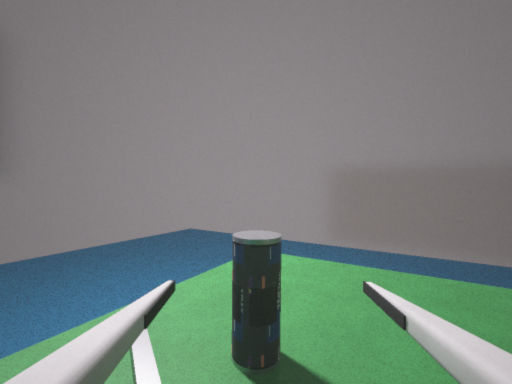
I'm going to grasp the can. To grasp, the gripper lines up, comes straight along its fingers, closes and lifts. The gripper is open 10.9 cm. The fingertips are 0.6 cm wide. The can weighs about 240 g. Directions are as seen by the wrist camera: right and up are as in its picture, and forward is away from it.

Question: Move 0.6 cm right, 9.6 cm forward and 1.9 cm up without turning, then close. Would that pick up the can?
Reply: No
